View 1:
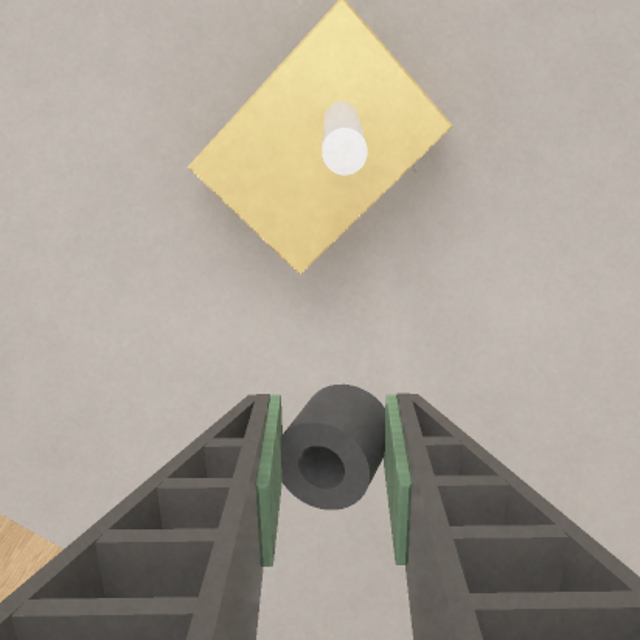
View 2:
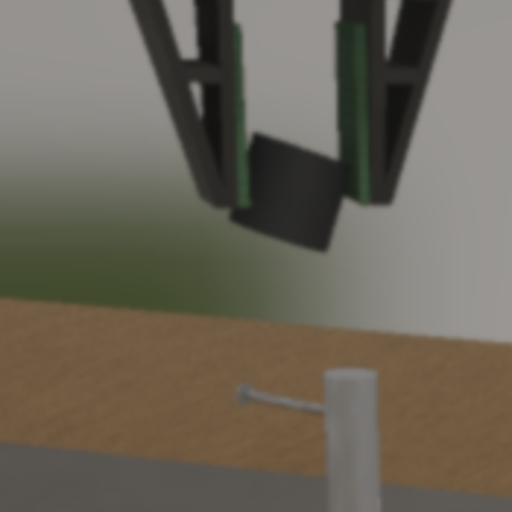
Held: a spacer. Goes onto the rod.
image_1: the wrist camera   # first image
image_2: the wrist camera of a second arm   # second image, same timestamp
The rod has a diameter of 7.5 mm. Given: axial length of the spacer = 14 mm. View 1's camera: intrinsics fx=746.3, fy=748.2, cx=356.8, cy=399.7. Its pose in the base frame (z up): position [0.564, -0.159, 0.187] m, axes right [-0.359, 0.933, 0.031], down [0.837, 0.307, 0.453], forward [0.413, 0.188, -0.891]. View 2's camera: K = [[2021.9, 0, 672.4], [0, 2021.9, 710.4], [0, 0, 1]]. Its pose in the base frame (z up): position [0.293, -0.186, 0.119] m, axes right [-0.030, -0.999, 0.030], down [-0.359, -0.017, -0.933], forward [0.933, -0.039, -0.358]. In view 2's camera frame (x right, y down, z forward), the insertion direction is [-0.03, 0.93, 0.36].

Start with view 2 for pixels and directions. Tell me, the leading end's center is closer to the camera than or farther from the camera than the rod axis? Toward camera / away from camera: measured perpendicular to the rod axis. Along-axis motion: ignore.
farther
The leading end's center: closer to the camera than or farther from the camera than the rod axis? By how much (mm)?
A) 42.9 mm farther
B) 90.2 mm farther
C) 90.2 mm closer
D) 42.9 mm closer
A
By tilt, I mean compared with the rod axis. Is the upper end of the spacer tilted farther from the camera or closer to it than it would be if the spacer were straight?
farther
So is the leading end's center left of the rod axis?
yes
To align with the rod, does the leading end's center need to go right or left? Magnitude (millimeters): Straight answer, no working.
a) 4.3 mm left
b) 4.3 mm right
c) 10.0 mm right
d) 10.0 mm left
c
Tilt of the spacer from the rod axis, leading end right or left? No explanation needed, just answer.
left
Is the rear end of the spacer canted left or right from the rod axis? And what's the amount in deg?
right, 18°
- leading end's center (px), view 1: (348, 425)
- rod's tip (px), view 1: (344, 151)
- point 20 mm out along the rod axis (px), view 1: (346, 174)
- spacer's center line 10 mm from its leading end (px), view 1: (330, 453)
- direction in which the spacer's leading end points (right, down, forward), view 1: [0.29, -0.44, 0.85]
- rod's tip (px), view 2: (350, 373)
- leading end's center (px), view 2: (277, 236)
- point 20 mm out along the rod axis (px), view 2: (346, 231)
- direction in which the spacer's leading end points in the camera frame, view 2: [-0.32, 0.92, 0.21]
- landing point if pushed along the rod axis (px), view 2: (281, 319)
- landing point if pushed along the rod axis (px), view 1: (347, 392)
